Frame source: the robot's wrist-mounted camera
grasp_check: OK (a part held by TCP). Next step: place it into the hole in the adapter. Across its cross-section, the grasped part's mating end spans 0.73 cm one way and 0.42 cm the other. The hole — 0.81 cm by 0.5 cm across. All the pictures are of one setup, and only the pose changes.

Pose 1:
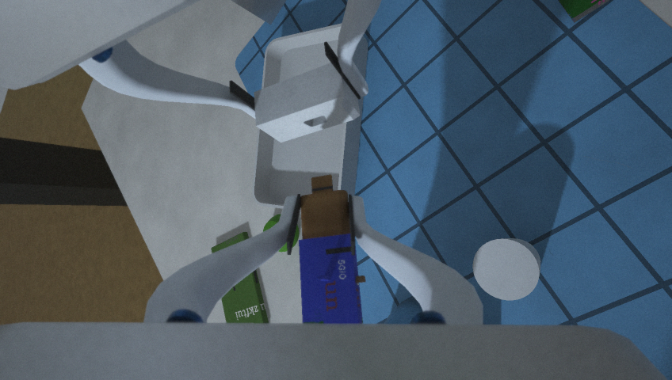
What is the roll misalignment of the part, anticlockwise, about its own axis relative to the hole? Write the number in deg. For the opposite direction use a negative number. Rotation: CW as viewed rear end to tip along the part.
-9
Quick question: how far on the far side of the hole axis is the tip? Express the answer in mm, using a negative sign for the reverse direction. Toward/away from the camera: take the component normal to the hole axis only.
+5
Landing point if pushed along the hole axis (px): (317, 128)

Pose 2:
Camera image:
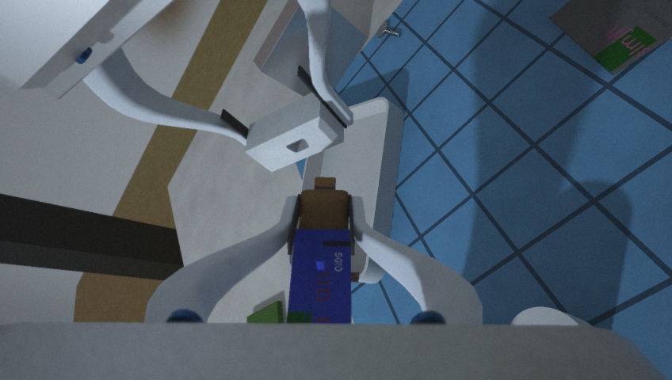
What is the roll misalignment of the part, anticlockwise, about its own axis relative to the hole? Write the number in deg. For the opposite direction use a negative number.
-33
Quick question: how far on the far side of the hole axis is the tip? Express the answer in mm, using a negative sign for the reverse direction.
+5
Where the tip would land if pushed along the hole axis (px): (326, 156)

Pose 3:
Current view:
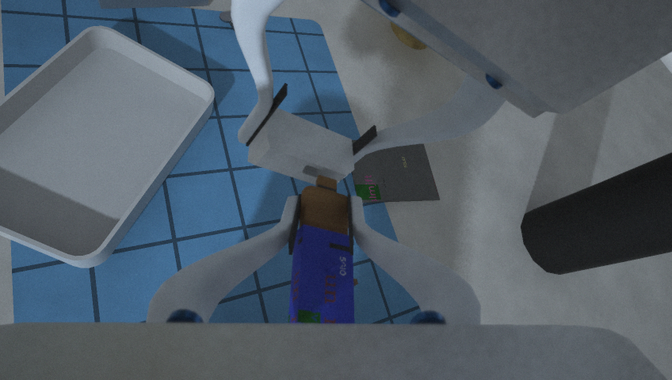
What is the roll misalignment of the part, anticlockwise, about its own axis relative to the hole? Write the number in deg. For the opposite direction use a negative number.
+7
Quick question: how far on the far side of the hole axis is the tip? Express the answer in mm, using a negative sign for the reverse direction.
+2
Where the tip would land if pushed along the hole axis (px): (325, 175)

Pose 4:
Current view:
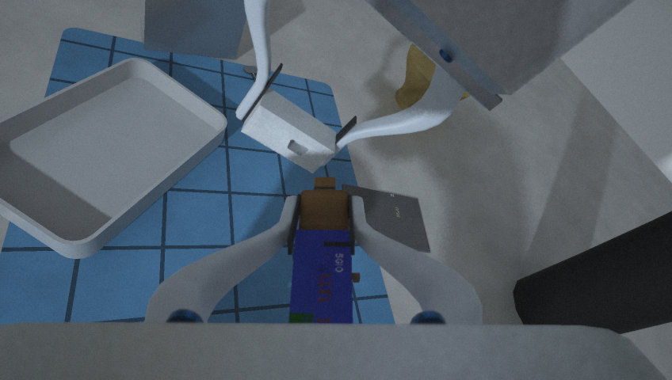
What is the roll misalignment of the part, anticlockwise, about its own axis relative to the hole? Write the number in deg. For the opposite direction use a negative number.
+38
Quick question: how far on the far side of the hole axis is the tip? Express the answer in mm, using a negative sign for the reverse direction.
-3
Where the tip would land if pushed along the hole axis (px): (328, 147)

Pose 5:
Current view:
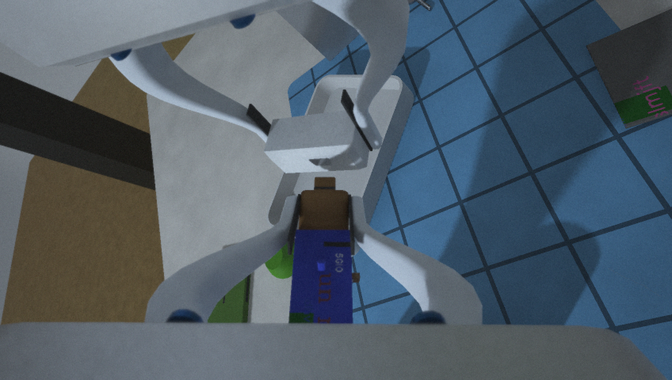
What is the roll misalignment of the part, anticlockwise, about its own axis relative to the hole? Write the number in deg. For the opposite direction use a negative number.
-22
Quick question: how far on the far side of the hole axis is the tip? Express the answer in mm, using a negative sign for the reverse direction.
+4
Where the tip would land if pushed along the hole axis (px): (327, 168)

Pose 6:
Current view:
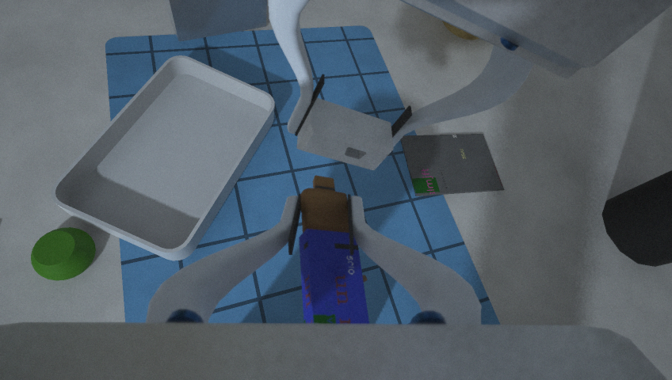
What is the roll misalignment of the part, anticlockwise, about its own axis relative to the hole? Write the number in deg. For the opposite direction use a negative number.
-2
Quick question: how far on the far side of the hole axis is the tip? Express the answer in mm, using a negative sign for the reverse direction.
-4
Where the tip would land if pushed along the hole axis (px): (323, 147)

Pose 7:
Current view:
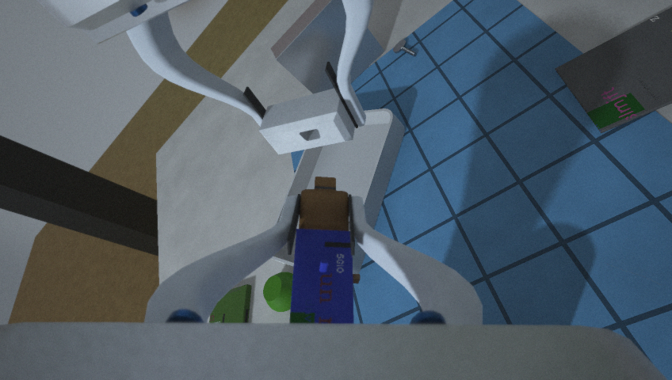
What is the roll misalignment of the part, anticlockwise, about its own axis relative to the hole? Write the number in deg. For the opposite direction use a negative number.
-30
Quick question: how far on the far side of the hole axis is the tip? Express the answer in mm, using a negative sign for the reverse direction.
0
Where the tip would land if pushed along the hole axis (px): (333, 140)

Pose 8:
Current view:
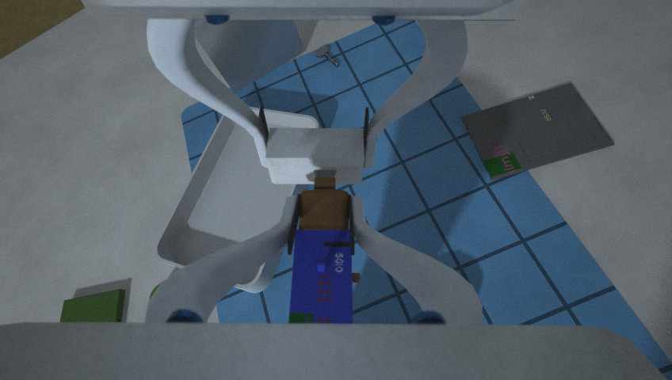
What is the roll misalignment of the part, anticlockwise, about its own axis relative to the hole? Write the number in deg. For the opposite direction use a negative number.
0
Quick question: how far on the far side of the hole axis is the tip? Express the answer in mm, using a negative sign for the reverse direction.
0
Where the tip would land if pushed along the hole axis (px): (325, 173)
